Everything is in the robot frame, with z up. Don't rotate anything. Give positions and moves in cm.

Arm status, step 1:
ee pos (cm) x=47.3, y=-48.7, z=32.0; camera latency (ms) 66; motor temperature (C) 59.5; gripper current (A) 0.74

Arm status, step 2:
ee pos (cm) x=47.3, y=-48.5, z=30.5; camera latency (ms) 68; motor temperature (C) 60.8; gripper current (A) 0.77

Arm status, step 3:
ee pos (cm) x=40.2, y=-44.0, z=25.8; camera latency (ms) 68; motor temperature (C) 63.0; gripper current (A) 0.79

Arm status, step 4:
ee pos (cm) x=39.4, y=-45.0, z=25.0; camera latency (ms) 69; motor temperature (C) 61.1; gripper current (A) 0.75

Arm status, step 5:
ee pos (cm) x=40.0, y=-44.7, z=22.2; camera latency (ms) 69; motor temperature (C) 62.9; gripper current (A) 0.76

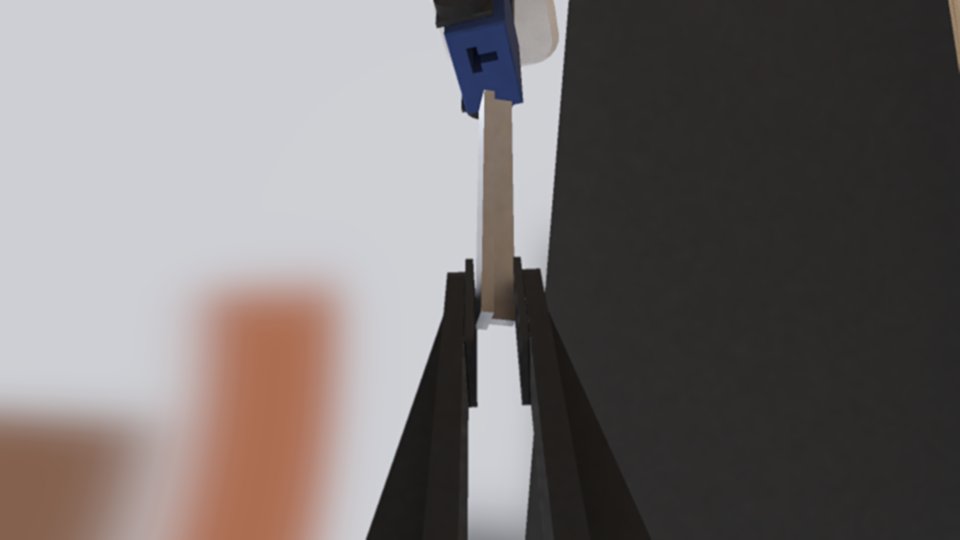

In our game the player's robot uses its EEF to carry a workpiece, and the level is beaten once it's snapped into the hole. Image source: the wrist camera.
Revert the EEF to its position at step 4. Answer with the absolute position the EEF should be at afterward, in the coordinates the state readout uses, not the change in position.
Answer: x=39.4, y=-45.0, z=25.0
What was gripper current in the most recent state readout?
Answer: 0.76 A
